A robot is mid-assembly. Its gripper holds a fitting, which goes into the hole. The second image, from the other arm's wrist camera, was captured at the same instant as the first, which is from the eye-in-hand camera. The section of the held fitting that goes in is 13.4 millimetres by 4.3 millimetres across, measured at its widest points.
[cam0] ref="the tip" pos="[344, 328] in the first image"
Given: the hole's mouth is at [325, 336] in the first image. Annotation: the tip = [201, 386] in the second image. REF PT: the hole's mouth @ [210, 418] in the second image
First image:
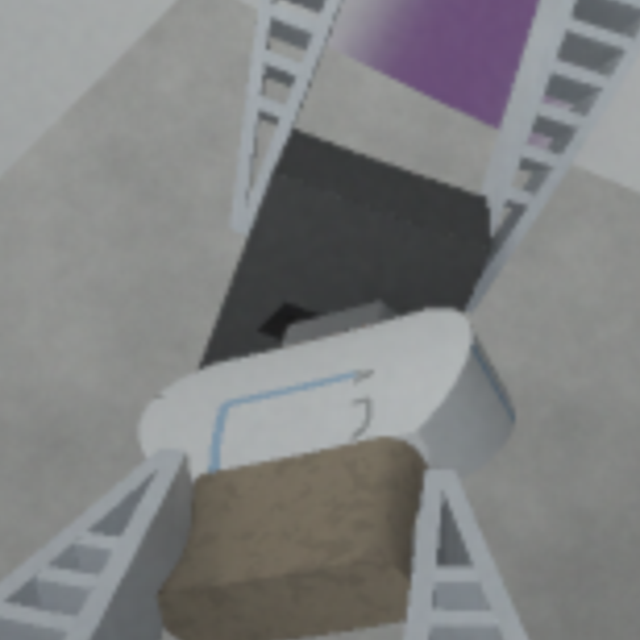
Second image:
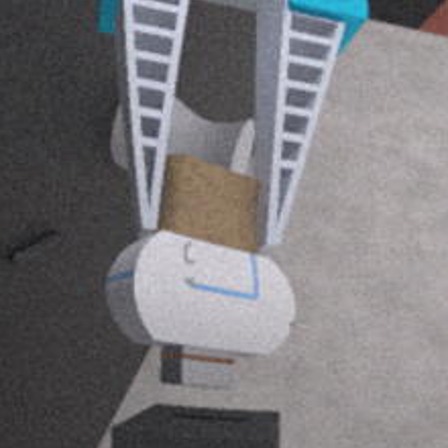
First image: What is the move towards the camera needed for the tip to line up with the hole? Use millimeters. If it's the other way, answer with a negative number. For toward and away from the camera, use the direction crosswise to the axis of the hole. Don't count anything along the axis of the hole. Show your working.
The first image: tip at [344, 328], hole at [325, 336]
The second image: tip at [201, 386], hole at [210, 418]
Let g be the gap along the axis, d the offset away from the first image's camera, and s the offset to the right in the first image
s ≈ 1.7 mm
In the first image it looks -1.3 mm out along the axis: 0.46 g + 0.89 d - 0.01 s = -1.3
In the second image it looks 5.4 mm out along the axis: 0.98 g + 0.18 d = 5.4
Solving: g = 6.4 mm, d = -4.7 mm
So: -4.7
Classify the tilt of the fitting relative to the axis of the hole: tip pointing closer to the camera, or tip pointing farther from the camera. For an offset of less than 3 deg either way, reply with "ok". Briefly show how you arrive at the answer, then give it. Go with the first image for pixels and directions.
If it were straight, the fitting would be seen about 27° from end-on
It's seen about 37° from end-on
Its tail end leans 37 - 27 = 10° farther from the camera, so its tip points closer to the camera
So: closer
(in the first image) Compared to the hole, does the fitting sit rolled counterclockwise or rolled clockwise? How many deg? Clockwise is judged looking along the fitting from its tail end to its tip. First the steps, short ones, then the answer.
Across its tip, its midline runs from [290, 341] to [399, 312]
Matched to the hole, that would run from [286, 307] to [401, 346]
So it's rolled about 43° counterclockwise
So: counterclockwise, 43 deg
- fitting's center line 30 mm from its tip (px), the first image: [300, 527]
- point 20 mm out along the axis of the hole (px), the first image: [304, 427]
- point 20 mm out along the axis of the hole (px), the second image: [213, 308]
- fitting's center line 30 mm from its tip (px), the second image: [209, 221]
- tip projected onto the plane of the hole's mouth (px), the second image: [200, 422]
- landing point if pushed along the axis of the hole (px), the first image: [349, 302]
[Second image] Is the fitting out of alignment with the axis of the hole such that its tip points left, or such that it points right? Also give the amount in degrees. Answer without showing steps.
0 deg
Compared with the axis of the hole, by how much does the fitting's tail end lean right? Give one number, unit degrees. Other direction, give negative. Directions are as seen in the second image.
0
